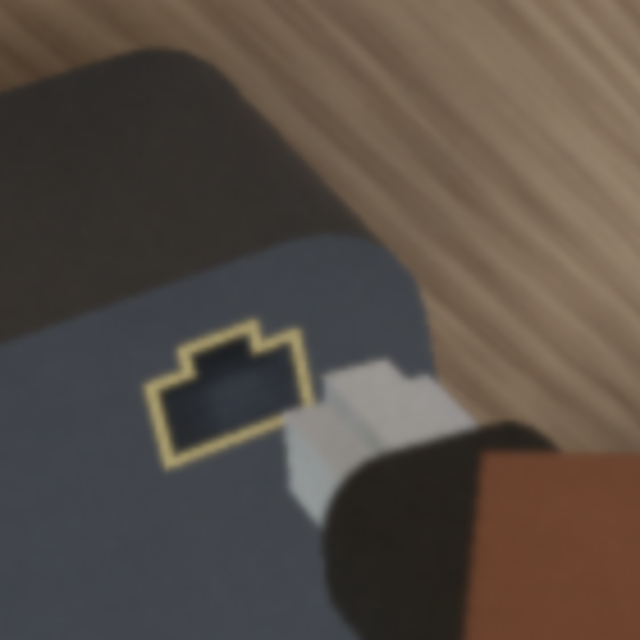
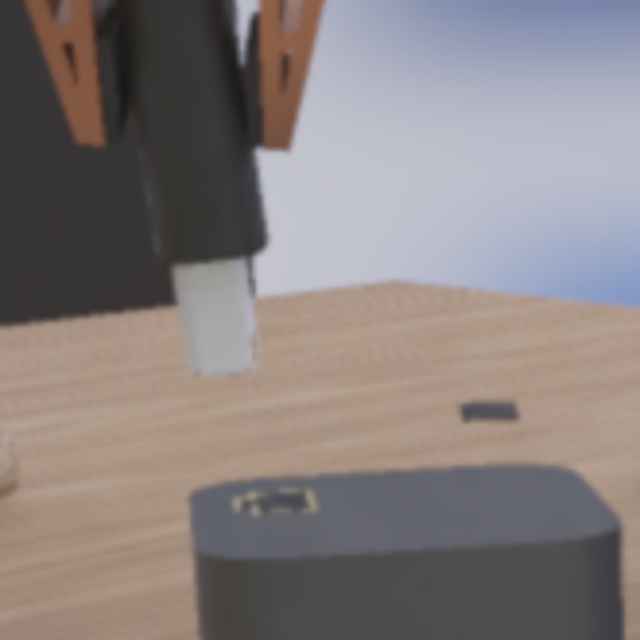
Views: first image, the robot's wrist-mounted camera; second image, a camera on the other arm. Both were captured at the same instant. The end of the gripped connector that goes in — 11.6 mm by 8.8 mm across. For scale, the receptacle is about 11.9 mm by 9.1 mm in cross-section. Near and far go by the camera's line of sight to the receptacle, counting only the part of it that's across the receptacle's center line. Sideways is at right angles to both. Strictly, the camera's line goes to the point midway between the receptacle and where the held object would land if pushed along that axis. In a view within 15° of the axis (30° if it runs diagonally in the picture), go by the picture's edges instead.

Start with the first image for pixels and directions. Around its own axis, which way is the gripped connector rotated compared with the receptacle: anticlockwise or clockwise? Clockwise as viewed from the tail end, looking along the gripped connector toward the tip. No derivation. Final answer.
clockwise
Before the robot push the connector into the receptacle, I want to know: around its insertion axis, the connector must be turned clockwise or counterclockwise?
Counterclockwise
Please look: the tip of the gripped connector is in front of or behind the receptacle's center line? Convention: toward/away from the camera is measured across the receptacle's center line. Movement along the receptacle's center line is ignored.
in front
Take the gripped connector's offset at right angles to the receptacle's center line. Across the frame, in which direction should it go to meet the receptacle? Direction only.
left
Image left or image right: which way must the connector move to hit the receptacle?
Image left
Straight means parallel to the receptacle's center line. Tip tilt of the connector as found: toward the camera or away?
As found, the tip is tilted 4.5° away from the camera.
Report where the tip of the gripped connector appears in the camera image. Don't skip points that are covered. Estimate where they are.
[358, 431]
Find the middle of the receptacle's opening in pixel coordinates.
[231, 398]
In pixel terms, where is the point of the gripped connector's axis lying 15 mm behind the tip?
[441, 522]
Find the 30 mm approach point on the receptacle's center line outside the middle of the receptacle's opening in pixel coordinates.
[377, 601]
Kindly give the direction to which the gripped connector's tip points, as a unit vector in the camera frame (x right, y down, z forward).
[-0.40, -0.34, 0.85]
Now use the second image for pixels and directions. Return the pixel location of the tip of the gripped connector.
[232, 368]
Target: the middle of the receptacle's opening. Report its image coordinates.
[282, 501]
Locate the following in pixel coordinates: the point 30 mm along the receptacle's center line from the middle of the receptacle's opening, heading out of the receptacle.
[268, 277]
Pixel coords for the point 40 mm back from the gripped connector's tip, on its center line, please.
[185, 62]
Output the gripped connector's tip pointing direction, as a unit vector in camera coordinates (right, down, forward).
[0.11, 0.95, 0.28]
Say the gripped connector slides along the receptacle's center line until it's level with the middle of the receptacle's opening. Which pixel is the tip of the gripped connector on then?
[241, 497]
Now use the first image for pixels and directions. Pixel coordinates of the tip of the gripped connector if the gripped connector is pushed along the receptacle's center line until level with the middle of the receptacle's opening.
[274, 324]
